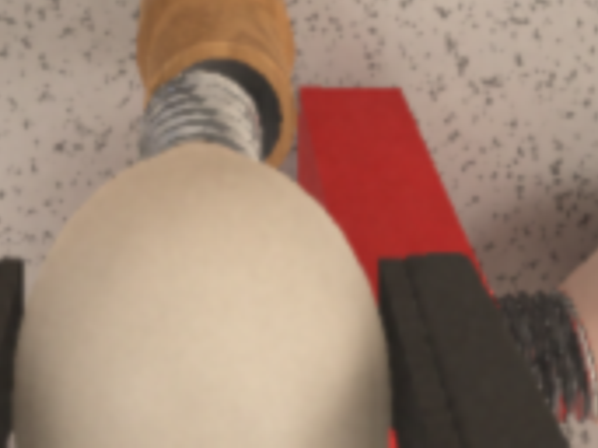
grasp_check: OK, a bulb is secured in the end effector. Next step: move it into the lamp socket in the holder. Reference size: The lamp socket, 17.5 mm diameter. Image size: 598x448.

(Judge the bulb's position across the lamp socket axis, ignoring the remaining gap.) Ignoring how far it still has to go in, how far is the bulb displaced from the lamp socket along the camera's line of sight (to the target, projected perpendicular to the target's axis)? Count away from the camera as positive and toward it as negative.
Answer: +0.8 mm

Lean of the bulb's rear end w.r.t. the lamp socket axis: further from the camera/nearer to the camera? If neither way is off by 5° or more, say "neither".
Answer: neither

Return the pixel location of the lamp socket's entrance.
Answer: (220, 119)

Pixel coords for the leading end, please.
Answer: (199, 127)

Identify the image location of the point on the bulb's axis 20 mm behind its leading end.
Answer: (200, 231)

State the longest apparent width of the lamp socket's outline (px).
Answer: 125

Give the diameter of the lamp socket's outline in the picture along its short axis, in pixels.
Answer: 122

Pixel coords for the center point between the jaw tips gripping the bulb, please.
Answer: (200, 312)

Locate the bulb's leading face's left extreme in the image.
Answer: (144, 129)

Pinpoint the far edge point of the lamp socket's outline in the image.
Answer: (223, 180)

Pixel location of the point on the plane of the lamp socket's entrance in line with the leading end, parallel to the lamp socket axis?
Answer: (199, 125)

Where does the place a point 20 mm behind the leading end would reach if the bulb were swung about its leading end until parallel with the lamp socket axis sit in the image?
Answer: (202, 233)
